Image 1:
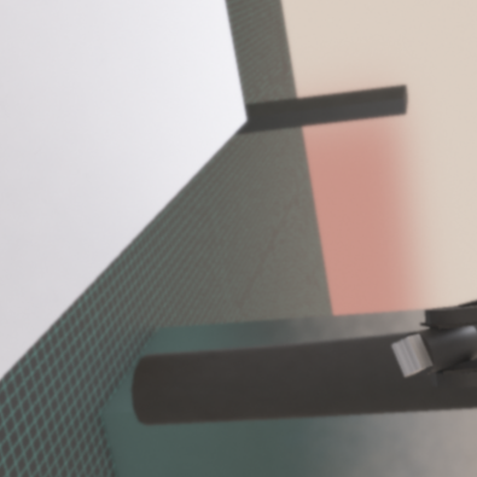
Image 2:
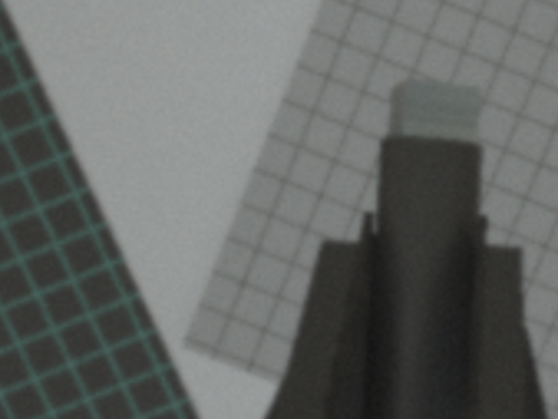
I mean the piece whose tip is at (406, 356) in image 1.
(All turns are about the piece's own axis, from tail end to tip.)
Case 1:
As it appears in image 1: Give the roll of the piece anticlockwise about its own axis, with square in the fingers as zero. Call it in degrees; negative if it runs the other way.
21
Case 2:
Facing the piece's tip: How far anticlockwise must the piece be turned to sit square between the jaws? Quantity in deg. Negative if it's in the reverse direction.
-21
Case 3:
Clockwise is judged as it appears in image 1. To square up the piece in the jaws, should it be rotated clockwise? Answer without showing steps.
Yes
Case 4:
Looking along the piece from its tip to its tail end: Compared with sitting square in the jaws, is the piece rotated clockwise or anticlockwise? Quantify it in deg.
Anticlockwise, 21°
